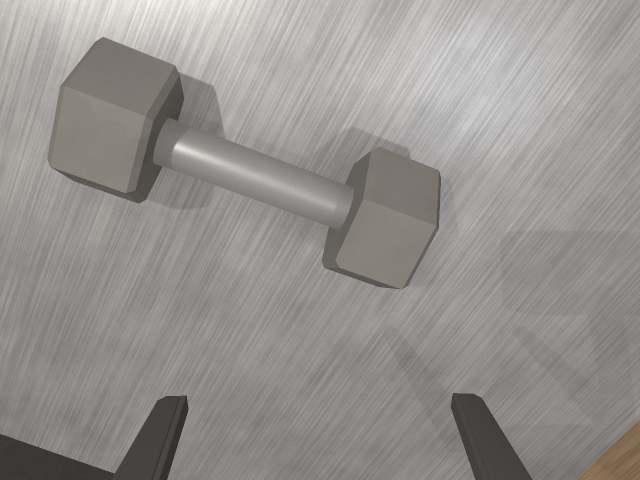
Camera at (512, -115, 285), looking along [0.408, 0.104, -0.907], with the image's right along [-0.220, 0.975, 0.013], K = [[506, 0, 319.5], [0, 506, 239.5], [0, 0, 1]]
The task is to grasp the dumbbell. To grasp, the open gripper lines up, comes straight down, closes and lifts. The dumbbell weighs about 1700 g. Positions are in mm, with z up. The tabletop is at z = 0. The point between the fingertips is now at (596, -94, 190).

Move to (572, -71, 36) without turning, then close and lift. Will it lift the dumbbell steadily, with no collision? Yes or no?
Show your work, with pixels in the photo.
Open fingertips: (307, 155) and (434, 154)
Their height above the table: 36 mm
Way in: clear.
The fingers overlap it by 7 mm from their tips.
They only catch its edge, so the first finger pushes it aside.
Answer: No

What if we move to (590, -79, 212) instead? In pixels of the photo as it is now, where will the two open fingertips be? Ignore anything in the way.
(242, 467) and (559, 464)

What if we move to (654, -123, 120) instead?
(139, 376) and (296, 375)
